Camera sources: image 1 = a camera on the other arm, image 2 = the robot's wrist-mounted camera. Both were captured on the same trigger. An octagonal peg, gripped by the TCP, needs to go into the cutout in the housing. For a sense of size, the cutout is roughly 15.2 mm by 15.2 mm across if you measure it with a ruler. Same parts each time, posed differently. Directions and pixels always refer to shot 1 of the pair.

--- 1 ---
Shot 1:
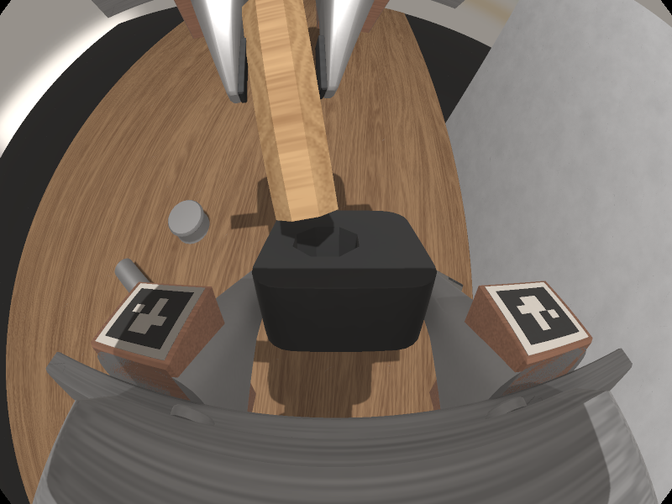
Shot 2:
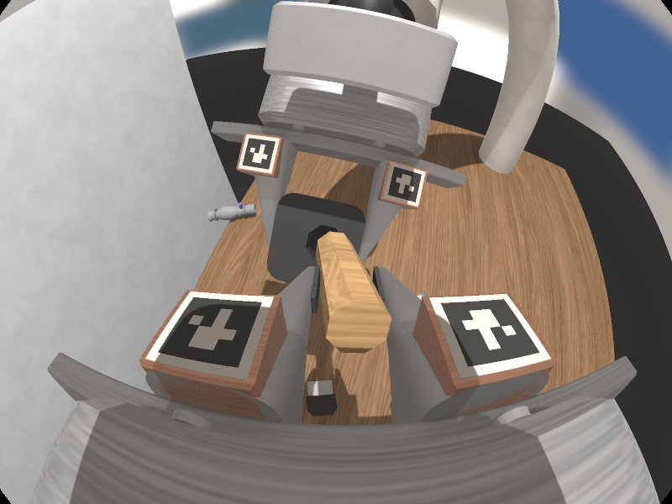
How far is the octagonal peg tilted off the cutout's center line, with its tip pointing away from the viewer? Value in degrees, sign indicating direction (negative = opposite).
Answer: -8
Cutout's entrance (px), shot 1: (326, 240)

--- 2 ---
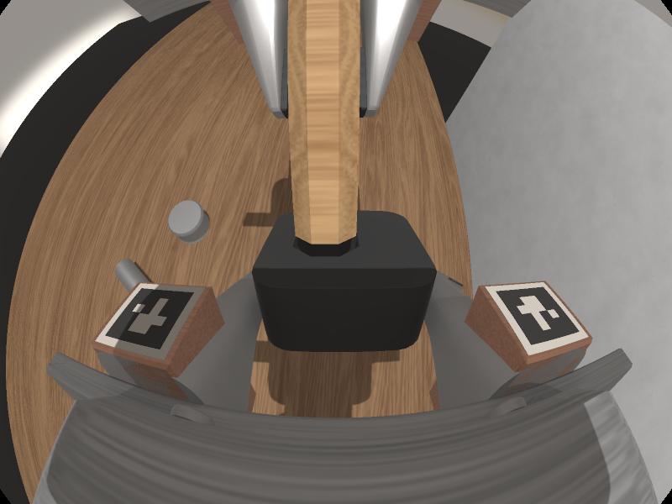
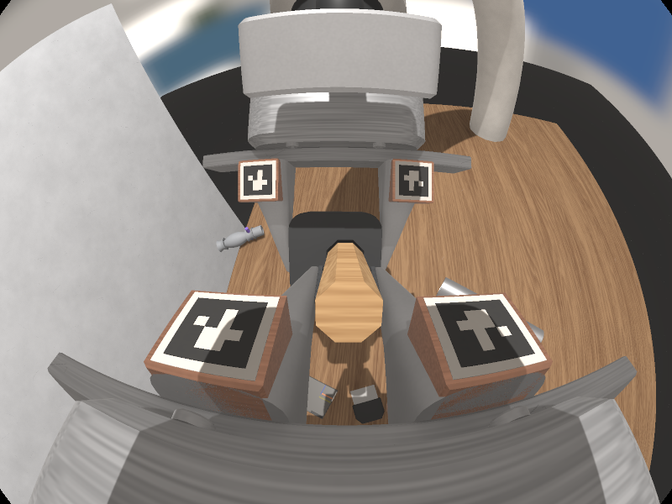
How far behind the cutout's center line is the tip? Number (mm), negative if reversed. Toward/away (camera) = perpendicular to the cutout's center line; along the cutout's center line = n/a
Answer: 0.0
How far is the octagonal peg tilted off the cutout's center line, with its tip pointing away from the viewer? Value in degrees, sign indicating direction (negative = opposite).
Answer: 0
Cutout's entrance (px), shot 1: (326, 240)
